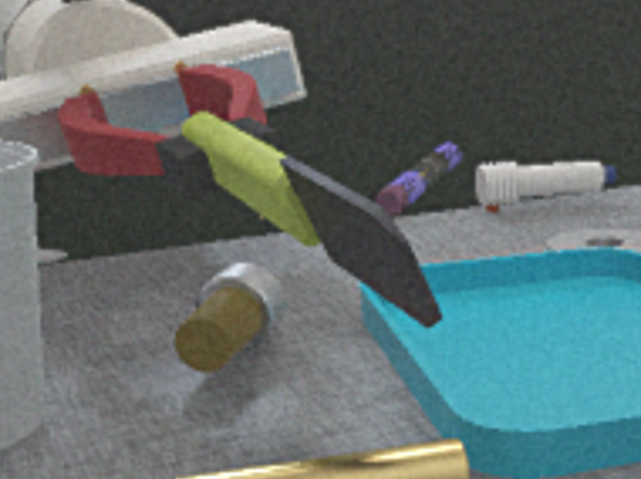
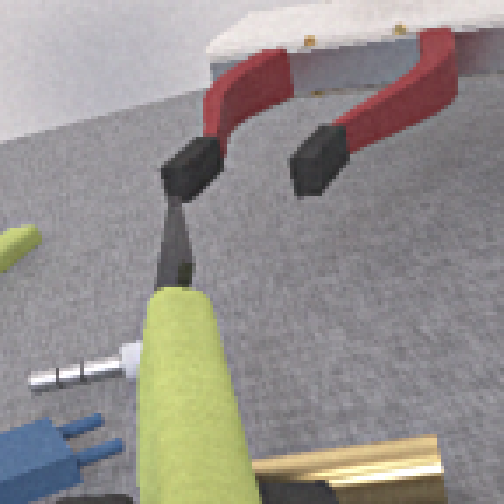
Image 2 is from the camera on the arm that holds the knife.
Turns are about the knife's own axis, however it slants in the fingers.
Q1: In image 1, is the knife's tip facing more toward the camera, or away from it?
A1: Toward

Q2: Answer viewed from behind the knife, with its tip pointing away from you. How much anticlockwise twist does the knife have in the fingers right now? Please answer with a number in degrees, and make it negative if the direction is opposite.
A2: -12

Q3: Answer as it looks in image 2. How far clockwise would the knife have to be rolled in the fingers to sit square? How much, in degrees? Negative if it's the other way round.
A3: -12

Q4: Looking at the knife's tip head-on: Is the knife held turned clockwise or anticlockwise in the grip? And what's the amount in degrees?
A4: 12 deg anticlockwise
